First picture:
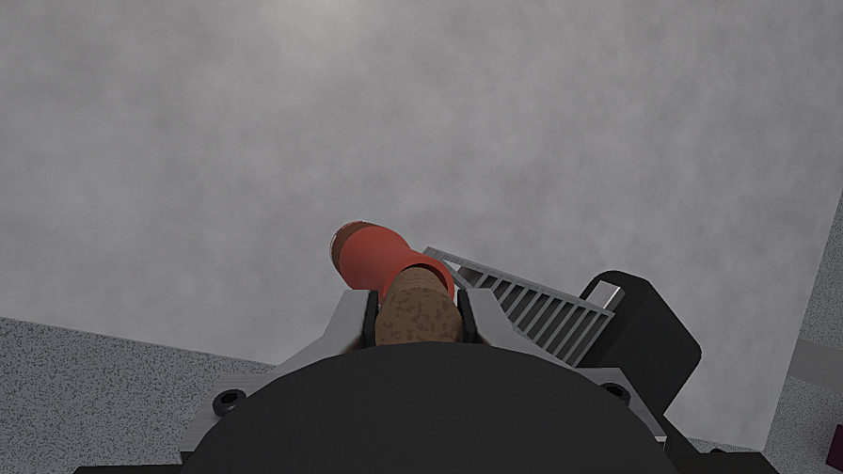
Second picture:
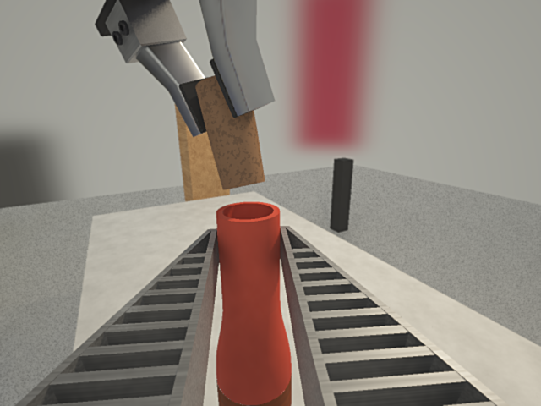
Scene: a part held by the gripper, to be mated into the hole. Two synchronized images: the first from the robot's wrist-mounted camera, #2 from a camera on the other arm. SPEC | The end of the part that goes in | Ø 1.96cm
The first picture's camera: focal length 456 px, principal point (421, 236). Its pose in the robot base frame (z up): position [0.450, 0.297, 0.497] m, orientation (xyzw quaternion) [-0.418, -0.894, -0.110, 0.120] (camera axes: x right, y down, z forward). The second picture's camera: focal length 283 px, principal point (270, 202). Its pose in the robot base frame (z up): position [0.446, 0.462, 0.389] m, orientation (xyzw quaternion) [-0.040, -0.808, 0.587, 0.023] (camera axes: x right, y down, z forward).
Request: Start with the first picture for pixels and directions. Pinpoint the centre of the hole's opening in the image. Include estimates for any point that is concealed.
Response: (419, 293)
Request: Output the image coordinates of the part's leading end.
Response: (416, 294)
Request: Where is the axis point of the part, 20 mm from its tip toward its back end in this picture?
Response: (417, 309)
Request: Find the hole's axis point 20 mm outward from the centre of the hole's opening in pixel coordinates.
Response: (438, 306)
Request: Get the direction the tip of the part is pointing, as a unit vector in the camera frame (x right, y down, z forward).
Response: [-0.03, -0.09, 1.00]
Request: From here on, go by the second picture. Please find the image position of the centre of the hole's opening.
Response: (248, 210)
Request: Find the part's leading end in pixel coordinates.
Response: (244, 185)
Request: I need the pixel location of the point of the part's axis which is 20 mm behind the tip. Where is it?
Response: (233, 136)
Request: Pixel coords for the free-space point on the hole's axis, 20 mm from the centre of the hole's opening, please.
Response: (246, 160)
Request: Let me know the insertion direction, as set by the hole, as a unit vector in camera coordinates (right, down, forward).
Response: [0.01, 0.96, 0.29]
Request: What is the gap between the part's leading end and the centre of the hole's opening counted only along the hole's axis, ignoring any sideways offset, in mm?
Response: 9.4
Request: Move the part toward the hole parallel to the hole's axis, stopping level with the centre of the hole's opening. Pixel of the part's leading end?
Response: (245, 207)
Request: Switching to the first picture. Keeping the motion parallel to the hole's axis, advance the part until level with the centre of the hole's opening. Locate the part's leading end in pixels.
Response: (408, 288)
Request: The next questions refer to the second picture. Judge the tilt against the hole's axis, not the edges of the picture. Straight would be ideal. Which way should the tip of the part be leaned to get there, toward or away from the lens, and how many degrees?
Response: Away from the lens, 11.6°
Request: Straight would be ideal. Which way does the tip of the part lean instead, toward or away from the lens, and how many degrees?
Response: Toward the lens, 11.6°
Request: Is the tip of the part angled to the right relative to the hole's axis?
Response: yes
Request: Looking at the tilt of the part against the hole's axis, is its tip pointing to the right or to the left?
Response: right
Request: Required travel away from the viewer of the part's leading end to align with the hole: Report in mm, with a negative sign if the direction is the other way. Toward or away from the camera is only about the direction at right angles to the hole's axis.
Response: -4.1
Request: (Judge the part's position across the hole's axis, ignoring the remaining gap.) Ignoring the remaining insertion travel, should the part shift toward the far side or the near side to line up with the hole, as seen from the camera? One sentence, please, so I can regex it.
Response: It should shift toward the near side.
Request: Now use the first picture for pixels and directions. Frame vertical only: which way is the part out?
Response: Toward the top
